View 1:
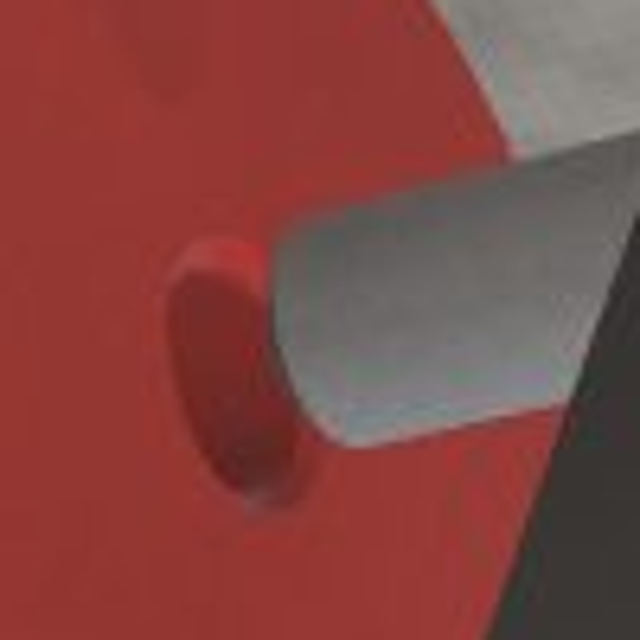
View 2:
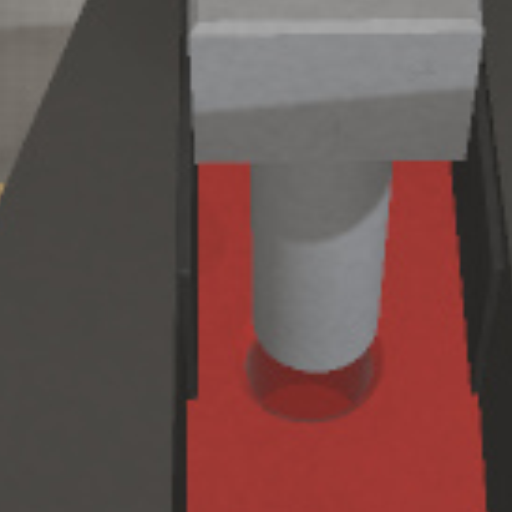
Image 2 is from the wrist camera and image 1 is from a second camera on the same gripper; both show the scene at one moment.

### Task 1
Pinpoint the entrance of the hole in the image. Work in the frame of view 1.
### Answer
[248, 374]
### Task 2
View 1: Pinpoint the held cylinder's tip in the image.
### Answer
[314, 337]
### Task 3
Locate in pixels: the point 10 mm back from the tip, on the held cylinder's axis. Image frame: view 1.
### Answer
[545, 280]
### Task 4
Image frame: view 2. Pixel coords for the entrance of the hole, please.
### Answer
[309, 358]
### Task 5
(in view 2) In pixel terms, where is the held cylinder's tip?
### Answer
[314, 324]
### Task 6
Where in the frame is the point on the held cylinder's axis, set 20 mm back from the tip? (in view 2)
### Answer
[321, 165]
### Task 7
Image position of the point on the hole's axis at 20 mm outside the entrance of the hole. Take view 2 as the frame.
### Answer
[315, 195]
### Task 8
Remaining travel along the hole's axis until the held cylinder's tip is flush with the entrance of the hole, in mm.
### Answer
3 mm
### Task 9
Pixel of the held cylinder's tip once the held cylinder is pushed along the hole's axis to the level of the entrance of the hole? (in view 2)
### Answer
[314, 342]
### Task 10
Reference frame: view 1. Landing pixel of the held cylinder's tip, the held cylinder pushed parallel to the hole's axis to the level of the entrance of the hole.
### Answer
[258, 352]
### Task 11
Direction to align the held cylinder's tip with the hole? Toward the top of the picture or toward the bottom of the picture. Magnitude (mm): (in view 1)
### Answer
1 mm down
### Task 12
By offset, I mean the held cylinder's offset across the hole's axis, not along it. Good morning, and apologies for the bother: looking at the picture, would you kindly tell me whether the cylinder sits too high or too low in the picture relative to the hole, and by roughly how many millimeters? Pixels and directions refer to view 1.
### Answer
Too high, by 1 mm
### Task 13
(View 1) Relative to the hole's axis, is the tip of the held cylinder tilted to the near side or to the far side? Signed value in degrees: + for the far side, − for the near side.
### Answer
2
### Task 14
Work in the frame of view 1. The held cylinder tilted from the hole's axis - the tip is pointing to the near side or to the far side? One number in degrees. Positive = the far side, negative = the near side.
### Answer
2
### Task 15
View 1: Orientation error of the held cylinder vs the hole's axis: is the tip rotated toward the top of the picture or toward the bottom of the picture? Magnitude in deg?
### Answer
2° up
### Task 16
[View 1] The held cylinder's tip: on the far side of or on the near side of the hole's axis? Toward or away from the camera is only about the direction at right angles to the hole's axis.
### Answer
Far side
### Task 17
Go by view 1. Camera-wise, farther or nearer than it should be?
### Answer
Farther
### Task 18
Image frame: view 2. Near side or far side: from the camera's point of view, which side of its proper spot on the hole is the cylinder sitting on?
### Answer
Far side
